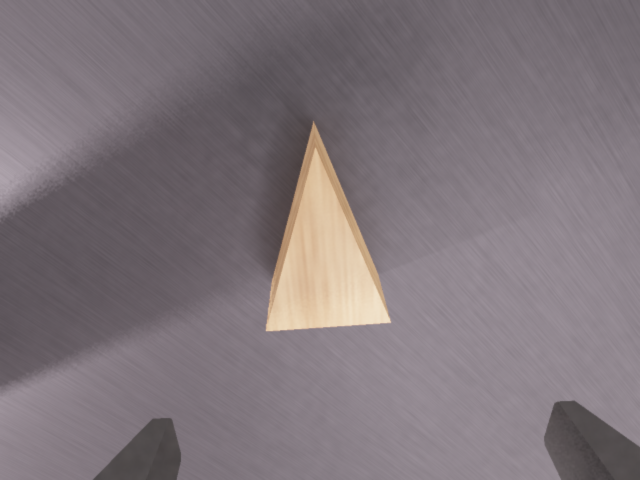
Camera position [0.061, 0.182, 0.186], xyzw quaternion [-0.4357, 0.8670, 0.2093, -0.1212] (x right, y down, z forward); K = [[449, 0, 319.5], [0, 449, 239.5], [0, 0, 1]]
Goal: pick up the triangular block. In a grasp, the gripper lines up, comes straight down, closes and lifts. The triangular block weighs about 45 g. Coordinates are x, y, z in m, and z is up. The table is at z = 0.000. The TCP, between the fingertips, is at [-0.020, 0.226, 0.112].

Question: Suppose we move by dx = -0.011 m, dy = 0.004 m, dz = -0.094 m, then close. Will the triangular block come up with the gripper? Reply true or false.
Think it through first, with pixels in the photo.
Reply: Open fingertips: [242, 268] and [448, 260]
Their height above the table: 0.018 m
Way in: clear.
The fingers overlap it by 0.019 m from their tips.
Width at the pads: 0.046 m
Once gripped, the pads press on it about 20° from head-on.
Weight: about 45 g
Center of mass: [323, 251], 0.007 m horizontally from the middle of where it's gripped
The pads can hold that.
Answer: true
